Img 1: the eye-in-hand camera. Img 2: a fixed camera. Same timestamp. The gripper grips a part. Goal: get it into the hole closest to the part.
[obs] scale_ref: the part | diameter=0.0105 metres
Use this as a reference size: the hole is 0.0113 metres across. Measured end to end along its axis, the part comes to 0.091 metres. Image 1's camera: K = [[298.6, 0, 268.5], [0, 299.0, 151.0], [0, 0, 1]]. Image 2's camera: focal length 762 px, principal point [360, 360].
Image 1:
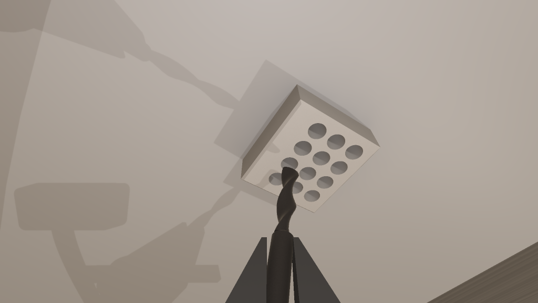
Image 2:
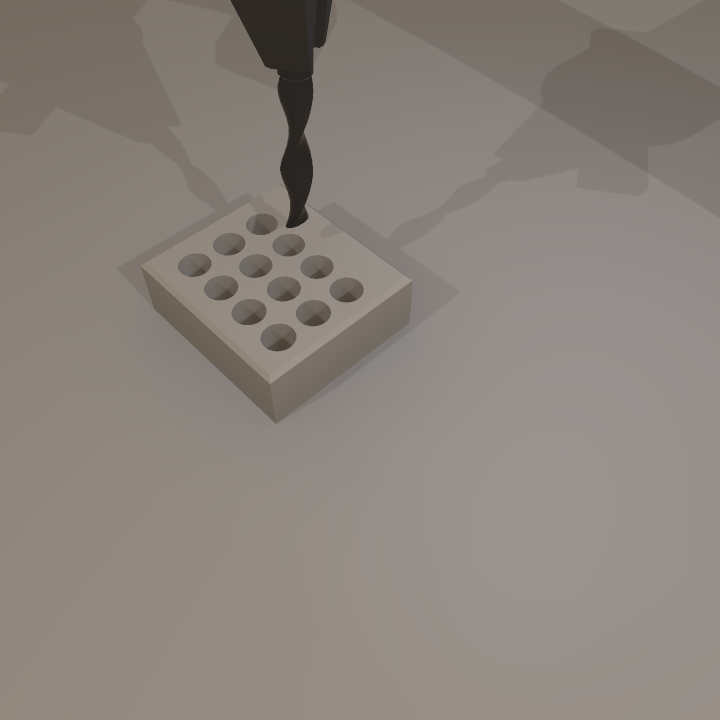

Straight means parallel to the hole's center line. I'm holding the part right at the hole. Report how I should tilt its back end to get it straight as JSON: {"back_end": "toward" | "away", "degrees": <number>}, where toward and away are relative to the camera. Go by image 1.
{"back_end": "away", "degrees": 2}
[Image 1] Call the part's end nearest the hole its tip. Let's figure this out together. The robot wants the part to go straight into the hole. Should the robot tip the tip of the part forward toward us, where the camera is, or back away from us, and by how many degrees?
Forward toward us, 2 degrees.
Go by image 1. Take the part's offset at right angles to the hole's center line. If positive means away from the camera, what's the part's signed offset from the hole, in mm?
-3.8 mm
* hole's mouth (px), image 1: [289, 164]
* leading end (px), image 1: [290, 171]
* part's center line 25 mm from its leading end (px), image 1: [287, 199]
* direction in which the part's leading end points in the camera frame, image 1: [0.13, -0.56, 0.82]
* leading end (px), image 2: [297, 221]
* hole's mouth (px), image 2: [288, 245]
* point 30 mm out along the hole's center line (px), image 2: [281, 175]
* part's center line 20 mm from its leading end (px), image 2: [296, 167]
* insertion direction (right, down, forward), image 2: [0.00, 0.61, 0.79]
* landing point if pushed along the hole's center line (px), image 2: [299, 246]
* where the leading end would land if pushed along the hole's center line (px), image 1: [289, 159]
